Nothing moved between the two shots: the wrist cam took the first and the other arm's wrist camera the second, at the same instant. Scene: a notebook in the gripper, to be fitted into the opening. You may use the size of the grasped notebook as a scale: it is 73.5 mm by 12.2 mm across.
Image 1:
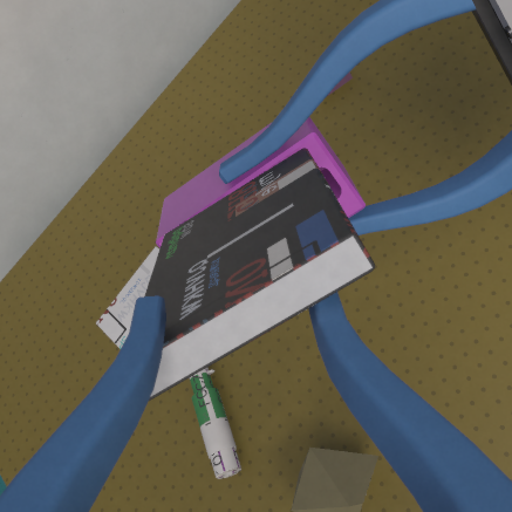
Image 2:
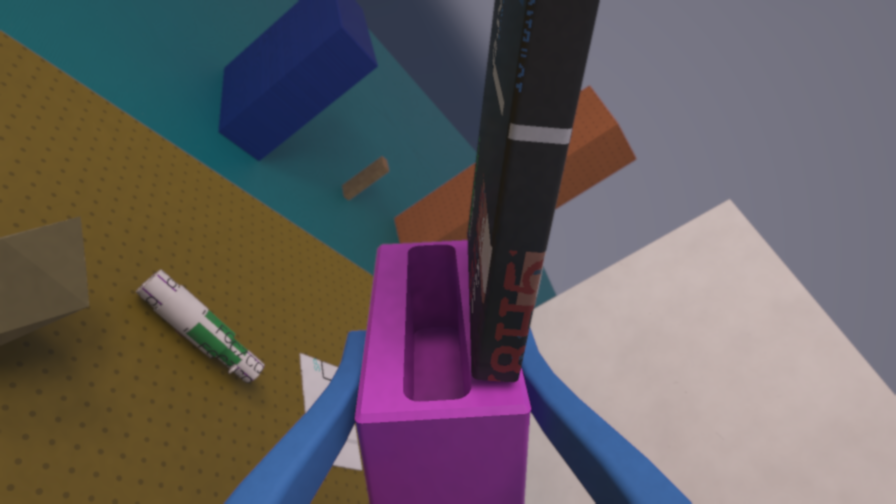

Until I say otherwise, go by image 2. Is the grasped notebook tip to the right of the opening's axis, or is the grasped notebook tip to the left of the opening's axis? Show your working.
Leading end at (488, 293), opening at (433, 307)
Gap along the axis ≈ 4.5 mm
Pushed straight in, it lands at (488, 305)
Its miss has a component of 54.4 px right
Scale that way ≈ 3.2 px/mm
Offset = 54.4 / 3.2 = 17.0 mm
Answer: right

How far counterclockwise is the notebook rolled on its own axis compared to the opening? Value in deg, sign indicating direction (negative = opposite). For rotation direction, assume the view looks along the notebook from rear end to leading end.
-3

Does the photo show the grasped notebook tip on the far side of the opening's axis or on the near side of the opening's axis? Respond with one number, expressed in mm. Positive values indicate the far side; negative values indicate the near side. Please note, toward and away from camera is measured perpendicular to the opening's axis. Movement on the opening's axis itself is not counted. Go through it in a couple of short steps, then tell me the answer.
Image 2: leading end at (488, 293), opening at (433, 307)
Image 1: leading end at (240, 203), opening at (261, 228)
Let g be the gap along the axis, d the offset away from image 2's camera, and s the offset to the right in image 2
s ≈ 17.0 mm
In image 2 it looks 3.2 mm out along the axis: 0.81 g + 0.59 d - 0.04 s = 3.2
In image 1 it looks -7.2 mm across the axis (right is positive): -0.91 d - 0.4 s = -7.2
Solving: g = 4.5 mm, d = 0.4 mm
Answer: +0.4

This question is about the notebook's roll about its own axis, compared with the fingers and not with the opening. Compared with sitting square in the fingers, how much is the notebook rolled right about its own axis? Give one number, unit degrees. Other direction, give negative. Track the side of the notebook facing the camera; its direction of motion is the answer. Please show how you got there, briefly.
Across its leading end, its midline runs from (468, 291) to (508, 294)
Square in the fingers, that would run from (471, 286) to (506, 300)
So it's rolled about 30° right
Answer: +30

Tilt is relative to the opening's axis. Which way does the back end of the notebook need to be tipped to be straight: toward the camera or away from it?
The back end needs to be tipped away from the camera.

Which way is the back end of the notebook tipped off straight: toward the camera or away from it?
The back end is tipped toward the camera.

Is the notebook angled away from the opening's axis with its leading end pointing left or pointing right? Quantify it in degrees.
7 deg left

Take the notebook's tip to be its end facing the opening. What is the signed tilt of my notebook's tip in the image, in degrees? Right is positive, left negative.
-7°
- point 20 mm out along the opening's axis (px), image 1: (264, 248)
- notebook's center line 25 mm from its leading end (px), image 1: (240, 220)
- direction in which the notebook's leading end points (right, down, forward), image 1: [-0.02, -0.30, 0.95]
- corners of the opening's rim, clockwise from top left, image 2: (407, 246), (454, 243), (473, 398), (402, 402)
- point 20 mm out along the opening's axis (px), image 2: (430, 251)
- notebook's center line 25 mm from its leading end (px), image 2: (499, 223)
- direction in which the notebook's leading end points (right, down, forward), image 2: [-0.08, 0.84, 0.54]
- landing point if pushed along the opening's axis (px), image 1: (239, 199)

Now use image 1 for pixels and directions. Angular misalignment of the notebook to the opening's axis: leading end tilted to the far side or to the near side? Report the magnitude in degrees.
7 deg to the far side

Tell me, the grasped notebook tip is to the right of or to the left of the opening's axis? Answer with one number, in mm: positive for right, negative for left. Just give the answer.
-7.7
